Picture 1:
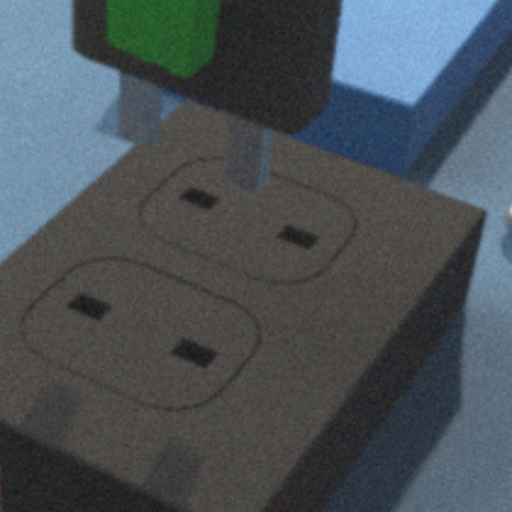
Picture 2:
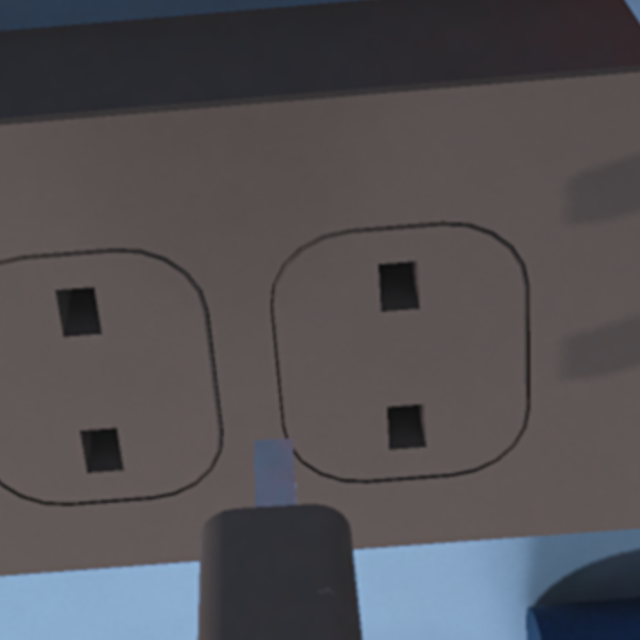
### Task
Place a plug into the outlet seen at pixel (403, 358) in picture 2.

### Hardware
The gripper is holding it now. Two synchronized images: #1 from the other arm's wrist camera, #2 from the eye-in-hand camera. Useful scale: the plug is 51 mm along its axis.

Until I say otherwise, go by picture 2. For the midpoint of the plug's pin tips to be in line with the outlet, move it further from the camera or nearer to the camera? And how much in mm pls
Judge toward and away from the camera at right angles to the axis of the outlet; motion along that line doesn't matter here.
0.5 mm nearer
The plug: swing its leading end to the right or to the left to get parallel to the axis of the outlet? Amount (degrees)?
0°
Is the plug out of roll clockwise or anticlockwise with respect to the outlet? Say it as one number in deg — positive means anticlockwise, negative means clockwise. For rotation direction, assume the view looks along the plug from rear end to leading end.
-1
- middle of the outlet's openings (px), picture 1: [141, 329]
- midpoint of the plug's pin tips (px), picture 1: [191, 161]
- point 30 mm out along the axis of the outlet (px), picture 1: [147, 193]
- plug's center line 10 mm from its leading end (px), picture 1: [195, 112]
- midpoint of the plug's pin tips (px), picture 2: [280, 538]
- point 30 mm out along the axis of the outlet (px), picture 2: [437, 546]
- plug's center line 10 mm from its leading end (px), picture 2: [283, 615]
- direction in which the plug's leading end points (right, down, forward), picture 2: [-0.01, -0.39, 0.92]
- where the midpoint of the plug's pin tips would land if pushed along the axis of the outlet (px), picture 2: [273, 374]
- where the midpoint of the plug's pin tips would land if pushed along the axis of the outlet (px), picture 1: [183, 278]
